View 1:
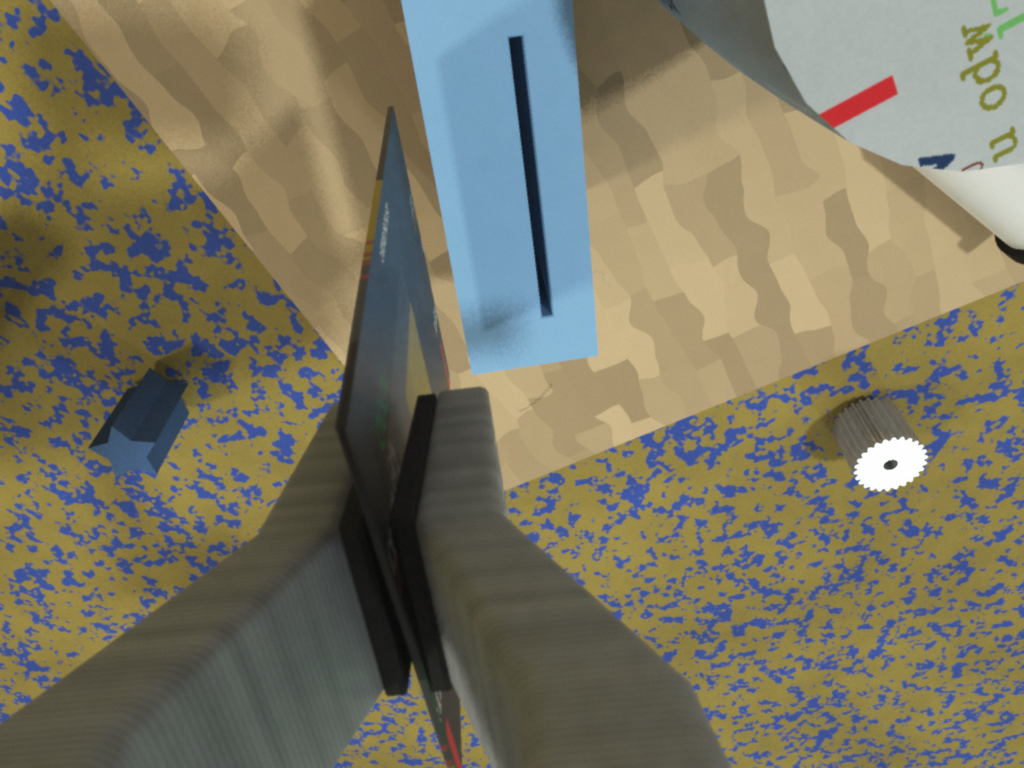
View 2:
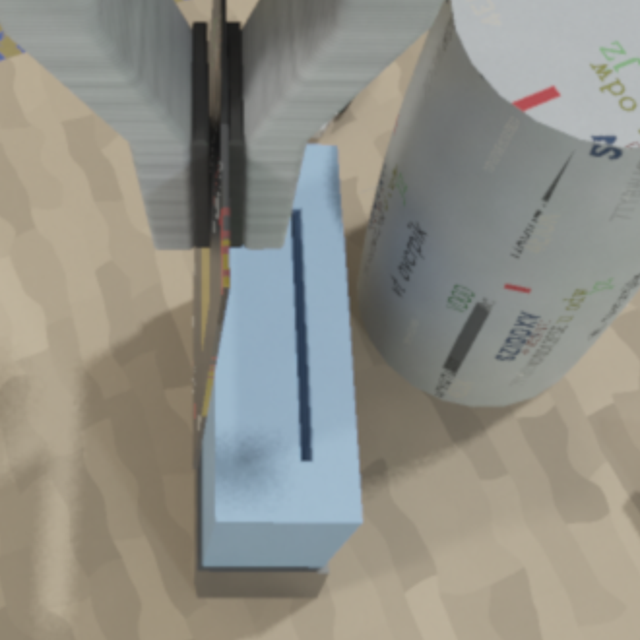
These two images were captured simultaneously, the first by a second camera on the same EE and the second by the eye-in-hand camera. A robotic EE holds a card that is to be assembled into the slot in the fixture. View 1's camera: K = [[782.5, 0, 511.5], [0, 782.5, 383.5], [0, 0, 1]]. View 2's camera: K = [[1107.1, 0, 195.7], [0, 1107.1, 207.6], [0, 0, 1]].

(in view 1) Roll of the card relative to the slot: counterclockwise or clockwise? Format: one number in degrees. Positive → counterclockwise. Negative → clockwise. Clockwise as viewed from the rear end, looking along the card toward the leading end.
0.0
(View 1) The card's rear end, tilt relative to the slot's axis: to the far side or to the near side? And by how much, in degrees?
0.1° to the near side
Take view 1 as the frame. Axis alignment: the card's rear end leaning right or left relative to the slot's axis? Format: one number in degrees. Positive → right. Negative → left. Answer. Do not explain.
-0.1
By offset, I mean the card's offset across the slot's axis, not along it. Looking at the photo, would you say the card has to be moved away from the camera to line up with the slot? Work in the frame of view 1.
No
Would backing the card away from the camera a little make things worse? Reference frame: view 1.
Yes
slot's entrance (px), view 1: (532, 191)
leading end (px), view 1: (422, 254)
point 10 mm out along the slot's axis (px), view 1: (538, 212)
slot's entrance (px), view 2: (300, 327)
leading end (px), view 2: (195, 332)
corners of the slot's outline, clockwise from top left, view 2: (290, 208), (300, 209), (312, 460), (300, 460)
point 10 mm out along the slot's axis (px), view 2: (307, 309)
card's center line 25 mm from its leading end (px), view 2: (201, 281)
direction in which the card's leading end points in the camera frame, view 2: [-0.04, 0.46, 0.89]
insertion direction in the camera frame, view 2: [-0.05, 0.46, 0.89]
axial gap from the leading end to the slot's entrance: 9 mm
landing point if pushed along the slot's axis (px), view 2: (193, 348)
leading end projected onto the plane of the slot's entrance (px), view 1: (422, 233)
